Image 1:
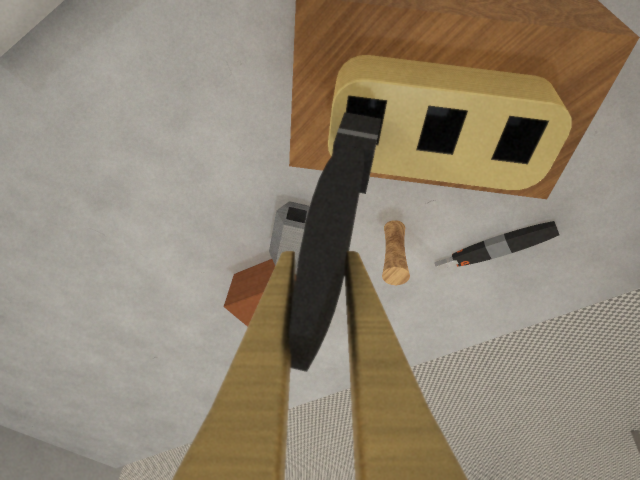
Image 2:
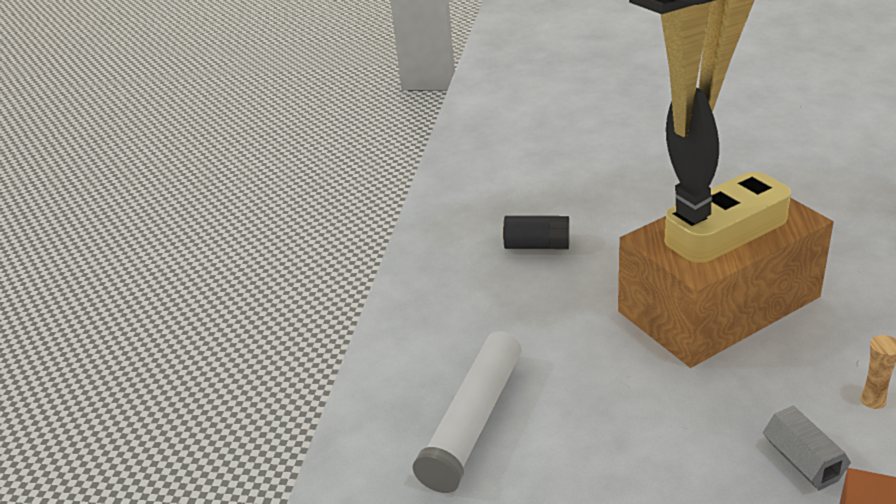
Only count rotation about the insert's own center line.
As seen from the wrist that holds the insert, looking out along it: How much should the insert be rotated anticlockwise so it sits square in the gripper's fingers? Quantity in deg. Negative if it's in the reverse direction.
4.6
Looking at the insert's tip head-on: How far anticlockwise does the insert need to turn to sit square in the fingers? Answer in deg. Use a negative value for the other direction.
-4.6
